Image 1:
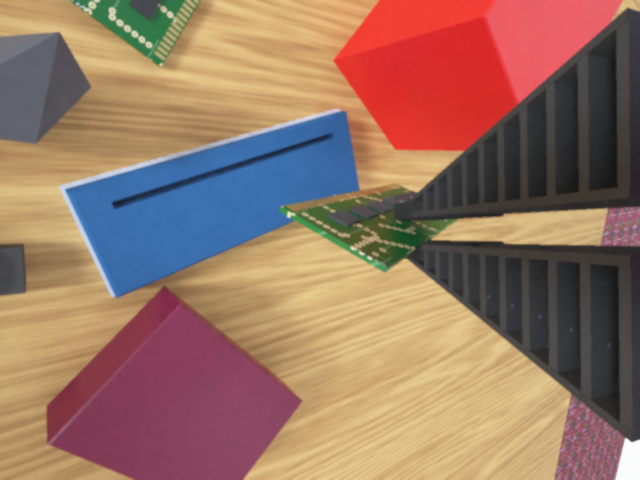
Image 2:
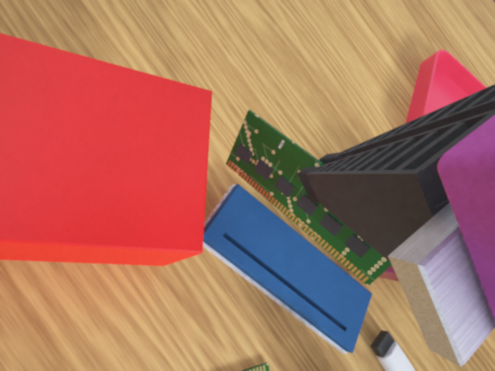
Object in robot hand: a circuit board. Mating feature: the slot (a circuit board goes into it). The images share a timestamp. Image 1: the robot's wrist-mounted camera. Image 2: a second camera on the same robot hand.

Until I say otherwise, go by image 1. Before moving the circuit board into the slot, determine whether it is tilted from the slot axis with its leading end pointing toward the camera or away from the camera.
Toward

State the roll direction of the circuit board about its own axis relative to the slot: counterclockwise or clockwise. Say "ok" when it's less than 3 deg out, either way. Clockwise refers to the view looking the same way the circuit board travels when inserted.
Clockwise

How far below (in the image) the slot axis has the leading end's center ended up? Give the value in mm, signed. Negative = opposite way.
5.1

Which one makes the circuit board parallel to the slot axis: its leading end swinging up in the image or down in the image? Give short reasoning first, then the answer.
Leading end at (352, 193)
30 mm back along its center line: (423, 229)
If it were straight, that would be at (413, 203)
The difference has a component of 26.6 px down in the image
At about 3.0 px/mm, that's 26.6 / 3.0 = 8.9 mm
Its back end leans asin(8.9 / 30) = 17° that way, so its leading end points up in the image
=> Down

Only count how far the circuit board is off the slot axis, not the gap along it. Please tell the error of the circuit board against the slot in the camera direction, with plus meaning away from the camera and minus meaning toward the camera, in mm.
+34.0 mm

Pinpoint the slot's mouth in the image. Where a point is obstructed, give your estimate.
(240, 164)

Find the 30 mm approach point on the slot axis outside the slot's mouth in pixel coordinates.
(279, 168)

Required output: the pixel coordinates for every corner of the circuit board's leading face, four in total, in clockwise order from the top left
(284, 205), (393, 183), (392, 186), (283, 210)

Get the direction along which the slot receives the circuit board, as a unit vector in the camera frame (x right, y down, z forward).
[-0.58, -0.19, 0.79]

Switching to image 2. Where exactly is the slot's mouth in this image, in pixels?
(287, 283)

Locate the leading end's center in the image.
(289, 218)

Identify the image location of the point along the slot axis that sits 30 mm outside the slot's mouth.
(320, 283)

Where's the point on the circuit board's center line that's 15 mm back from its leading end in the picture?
(303, 197)

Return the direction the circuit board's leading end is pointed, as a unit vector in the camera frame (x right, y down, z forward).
[-0.36, 0.74, 0.57]

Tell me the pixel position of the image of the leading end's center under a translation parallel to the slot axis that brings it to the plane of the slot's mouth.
(264, 227)

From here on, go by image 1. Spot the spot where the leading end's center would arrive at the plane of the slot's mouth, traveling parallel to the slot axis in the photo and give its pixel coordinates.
(310, 186)

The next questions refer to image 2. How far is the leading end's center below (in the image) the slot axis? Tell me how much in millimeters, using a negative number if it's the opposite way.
-33.4
